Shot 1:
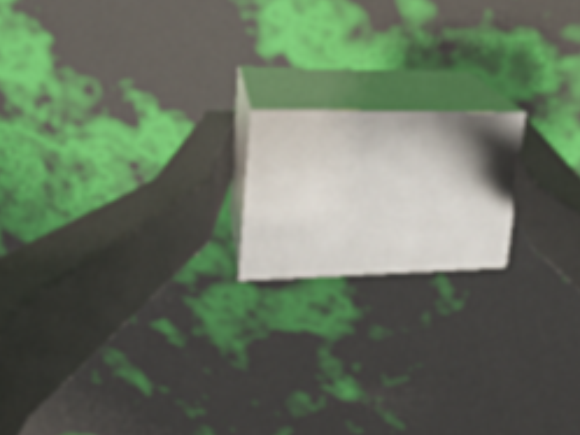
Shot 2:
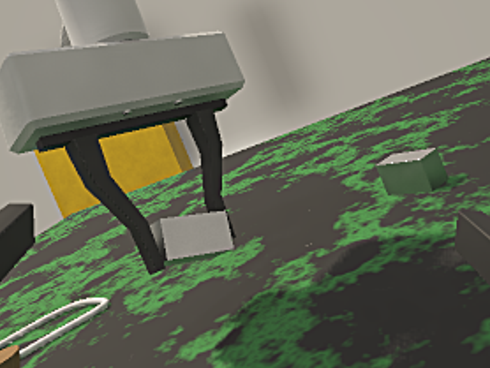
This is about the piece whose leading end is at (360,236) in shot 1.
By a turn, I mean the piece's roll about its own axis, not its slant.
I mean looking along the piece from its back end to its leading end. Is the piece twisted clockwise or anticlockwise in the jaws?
Anticlockwise
